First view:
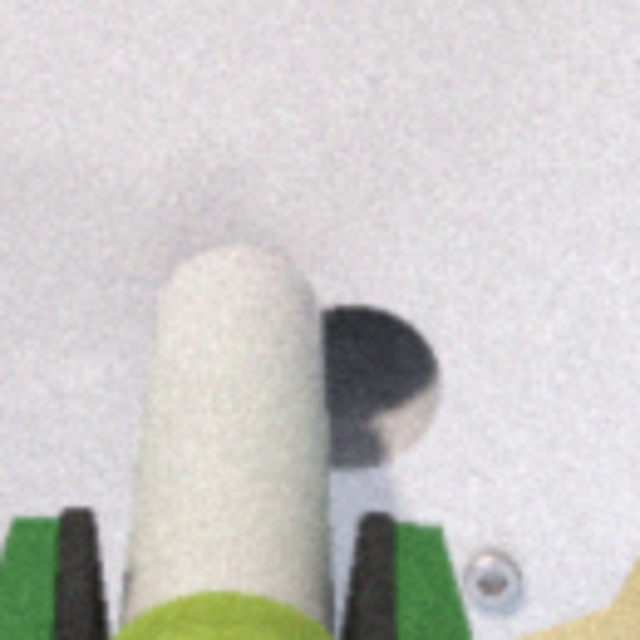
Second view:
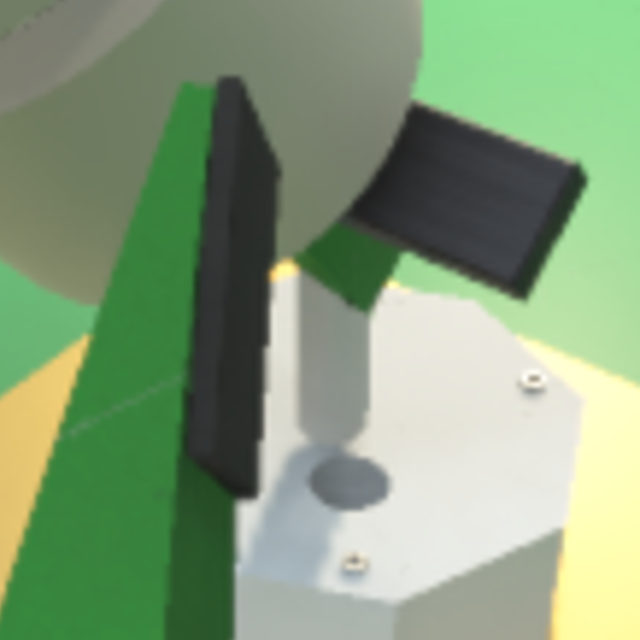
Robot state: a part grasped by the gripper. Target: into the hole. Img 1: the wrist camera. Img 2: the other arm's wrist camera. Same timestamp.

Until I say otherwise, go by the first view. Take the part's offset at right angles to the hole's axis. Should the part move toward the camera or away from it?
away
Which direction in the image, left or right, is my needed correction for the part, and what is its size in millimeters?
Right, 8 mm
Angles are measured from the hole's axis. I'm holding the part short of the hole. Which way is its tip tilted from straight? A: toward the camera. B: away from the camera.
A
